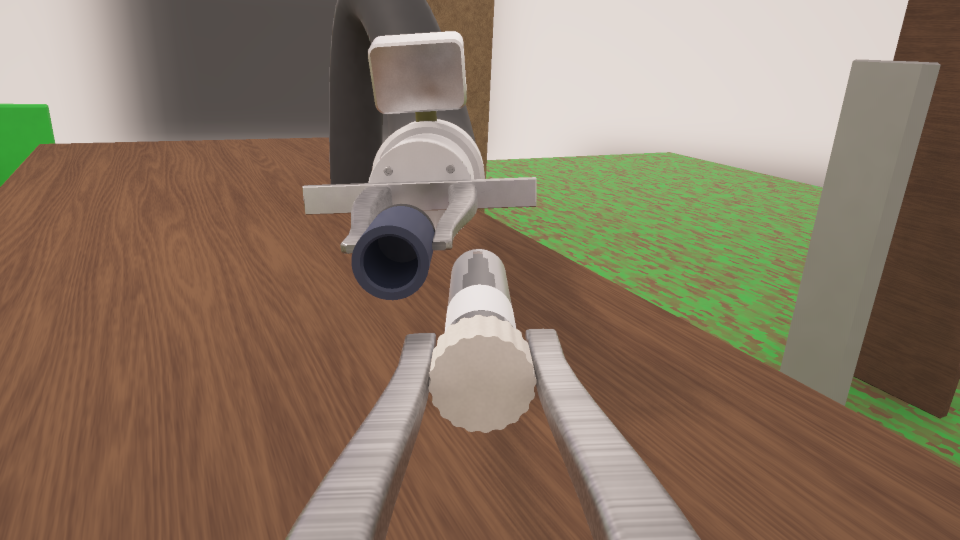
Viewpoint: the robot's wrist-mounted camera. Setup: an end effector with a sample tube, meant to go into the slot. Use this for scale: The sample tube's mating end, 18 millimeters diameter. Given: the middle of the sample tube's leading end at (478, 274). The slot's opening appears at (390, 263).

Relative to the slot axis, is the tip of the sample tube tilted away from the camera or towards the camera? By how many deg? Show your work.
If it were straight, the sample tube would be seen about 17° from end-on
It's seen about 17° from end-on
Its rear end leans 17 - 17 = 0°
=> 0°
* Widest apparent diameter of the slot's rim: 55 px
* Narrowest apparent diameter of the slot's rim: 52 px
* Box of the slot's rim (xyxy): [362, 236, 417, 289]
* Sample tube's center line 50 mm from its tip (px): (480, 331)
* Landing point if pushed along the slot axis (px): (478, 266)
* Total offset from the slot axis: 30.4 mm
